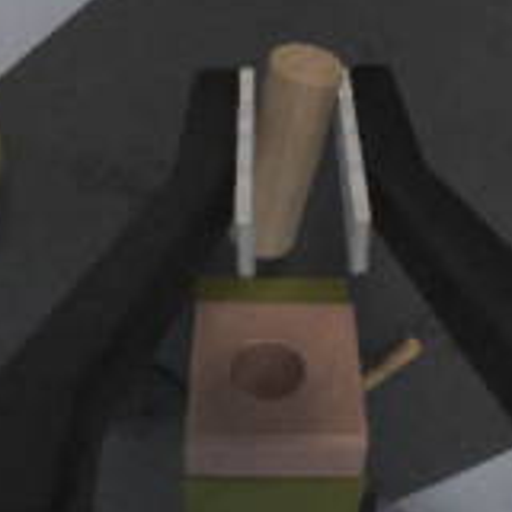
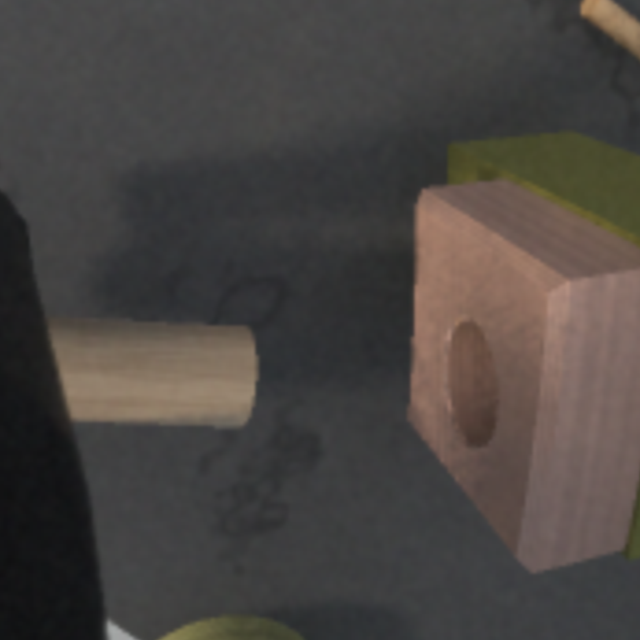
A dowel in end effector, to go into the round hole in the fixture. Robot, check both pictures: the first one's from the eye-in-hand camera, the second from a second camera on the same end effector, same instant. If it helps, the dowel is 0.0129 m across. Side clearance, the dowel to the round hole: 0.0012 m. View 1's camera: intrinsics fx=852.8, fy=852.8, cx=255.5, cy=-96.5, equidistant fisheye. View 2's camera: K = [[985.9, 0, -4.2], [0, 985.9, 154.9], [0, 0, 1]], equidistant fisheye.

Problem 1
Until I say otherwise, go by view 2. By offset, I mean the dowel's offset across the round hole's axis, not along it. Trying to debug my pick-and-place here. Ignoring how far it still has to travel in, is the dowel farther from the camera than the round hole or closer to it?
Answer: Farther
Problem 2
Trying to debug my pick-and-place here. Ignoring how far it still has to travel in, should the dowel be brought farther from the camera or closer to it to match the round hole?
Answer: Closer
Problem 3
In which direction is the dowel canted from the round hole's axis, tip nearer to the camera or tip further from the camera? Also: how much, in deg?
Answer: further, 4.3°
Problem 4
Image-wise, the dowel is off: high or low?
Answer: High
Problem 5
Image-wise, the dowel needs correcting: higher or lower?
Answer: Lower
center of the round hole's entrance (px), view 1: (267, 368)
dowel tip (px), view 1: (261, 234)
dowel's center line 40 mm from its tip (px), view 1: (306, 69)
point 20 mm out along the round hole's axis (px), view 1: (271, 306)
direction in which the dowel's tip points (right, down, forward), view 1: [-0.19, 0.91, 0.37]
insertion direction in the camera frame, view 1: [-0.02, 0.93, 0.38]
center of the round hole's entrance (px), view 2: (468, 384)
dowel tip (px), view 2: (242, 376)
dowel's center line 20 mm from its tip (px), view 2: (86, 369)
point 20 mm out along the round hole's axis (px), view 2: (309, 409)
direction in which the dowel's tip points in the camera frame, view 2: [1.00, 0.07, 0.00]
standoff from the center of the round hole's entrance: 24.6 mm
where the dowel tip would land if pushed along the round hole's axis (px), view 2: (421, 351)
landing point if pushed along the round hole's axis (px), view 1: (258, 314)
